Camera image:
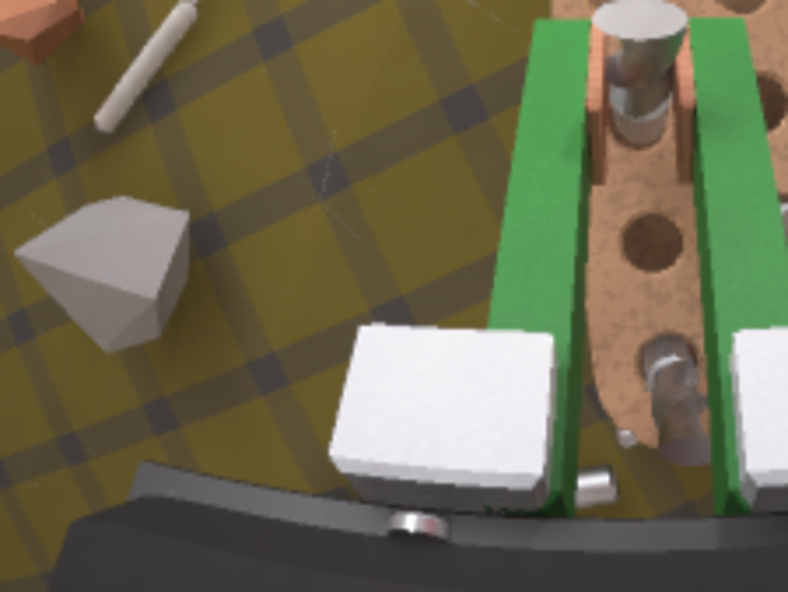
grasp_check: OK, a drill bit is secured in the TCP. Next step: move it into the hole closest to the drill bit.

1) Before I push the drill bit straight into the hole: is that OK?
No. Tilt the drill bit's back end 3 degrees down in the image, pivoting on its bottom. Then push it straight in.
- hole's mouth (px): (638, 119)
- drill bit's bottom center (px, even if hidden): (641, 118)
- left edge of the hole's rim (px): (607, 119)
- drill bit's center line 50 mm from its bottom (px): (640, 72)

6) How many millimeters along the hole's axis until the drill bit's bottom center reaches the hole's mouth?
Hard to tell from nearly end-on: about 6 to 25 mm. A look from the side would help.
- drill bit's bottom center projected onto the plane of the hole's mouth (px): (639, 122)
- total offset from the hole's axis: 0.8 mm
